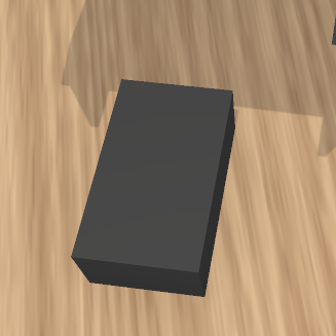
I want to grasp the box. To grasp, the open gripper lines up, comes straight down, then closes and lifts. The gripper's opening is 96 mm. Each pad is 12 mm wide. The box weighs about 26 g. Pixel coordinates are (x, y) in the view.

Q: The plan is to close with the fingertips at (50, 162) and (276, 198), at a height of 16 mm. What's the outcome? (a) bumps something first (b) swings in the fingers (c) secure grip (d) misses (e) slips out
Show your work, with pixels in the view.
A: Way in: clear.
The fingers overlap it by 10 mm from their tips.
Width at the pads: 48 mm
Once gripped, the pads press on it head-on.
Weight: about 26 g
Center of mass: (162, 185), 1 mm horizontally from the middle of where it's gripped
The pads can hold that.
Answer: c
